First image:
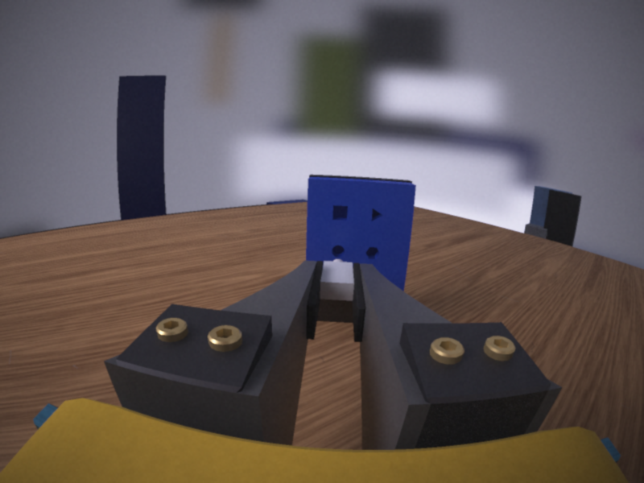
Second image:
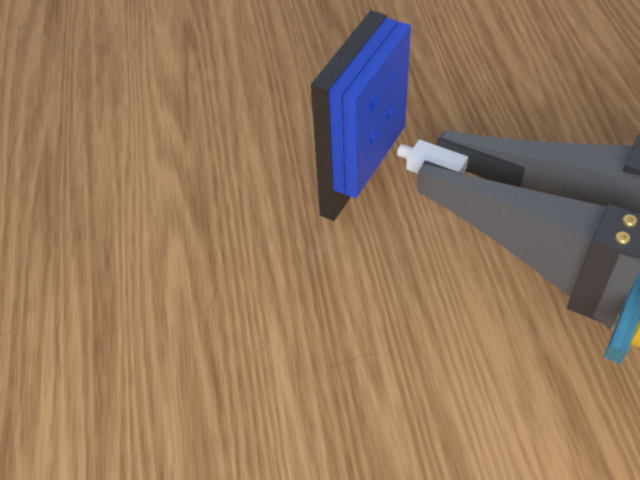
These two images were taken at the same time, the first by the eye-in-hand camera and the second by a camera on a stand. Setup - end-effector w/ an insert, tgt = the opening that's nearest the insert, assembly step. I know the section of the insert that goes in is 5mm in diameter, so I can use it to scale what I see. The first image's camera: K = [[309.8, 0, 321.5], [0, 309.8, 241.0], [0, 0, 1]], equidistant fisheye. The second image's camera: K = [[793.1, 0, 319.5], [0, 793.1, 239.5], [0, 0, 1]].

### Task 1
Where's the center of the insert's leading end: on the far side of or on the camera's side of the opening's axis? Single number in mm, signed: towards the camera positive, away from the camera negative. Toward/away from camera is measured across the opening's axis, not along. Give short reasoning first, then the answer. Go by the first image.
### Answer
The first image: tip at (337,264), opening at (338,251)
The second image: tip at (399,149), opening at (372,136)
Let g be the gap along the axis, d the offset away from the first image's camera, and s the offset to the right in the first image
s ≈ 0.2 mm
In the first image it looks 5.5 mm out along the axis: 0.31 g + 0.95 d = 5.5
In the second image it looks 11.8 mm out along the axis: 0.95 g + 0.23 d + 0.2 s = 11.8
Solving: g = 11.9 mm, d = 1.9 mm
=> -1.9

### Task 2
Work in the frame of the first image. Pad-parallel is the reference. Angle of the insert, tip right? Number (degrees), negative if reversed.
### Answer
0

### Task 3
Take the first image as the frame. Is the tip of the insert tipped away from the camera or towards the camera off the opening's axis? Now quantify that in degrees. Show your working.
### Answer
If it were straight, the insert would be seen about 20° from end-on
It's seen about 20° from end-on
Its back end leans 20 - 20 = 0°
=> 0 deg
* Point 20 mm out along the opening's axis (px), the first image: (337,267)
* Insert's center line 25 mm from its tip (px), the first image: (336,289)
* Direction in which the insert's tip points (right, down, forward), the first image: [0.06, -0.27, 0.96]
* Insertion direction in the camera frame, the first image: [0.06, -0.27, 0.96]
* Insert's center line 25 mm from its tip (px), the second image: (458,170)
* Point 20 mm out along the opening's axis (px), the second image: (418,153)
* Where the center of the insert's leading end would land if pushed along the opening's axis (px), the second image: (372,140)
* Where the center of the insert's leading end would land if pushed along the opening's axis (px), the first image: (338,255)
